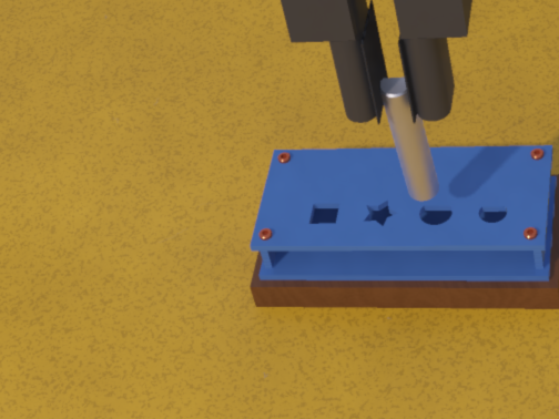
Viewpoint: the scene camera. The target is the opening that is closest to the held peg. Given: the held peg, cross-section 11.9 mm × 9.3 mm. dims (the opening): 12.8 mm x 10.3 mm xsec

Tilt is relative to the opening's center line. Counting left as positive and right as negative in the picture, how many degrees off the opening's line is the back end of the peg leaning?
3°
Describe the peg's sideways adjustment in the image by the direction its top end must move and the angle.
Right, 3°
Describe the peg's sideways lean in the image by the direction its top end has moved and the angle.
Left, 3°
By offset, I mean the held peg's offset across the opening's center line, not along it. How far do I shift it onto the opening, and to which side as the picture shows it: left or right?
2.7 mm to the right
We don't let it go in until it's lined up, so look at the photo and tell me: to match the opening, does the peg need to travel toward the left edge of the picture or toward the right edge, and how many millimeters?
Toward the right edge, 2.7 mm
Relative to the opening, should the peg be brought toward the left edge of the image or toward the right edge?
It should be brought toward the right edge.
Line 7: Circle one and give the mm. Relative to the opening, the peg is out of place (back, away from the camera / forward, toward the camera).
Forward, toward the camera, 3.6 mm
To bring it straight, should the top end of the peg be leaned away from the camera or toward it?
Lean it 4 degrees away from the camera.
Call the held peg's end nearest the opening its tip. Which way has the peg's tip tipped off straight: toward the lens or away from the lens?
Away from the lens, by 4°.
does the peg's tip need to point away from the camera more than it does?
no
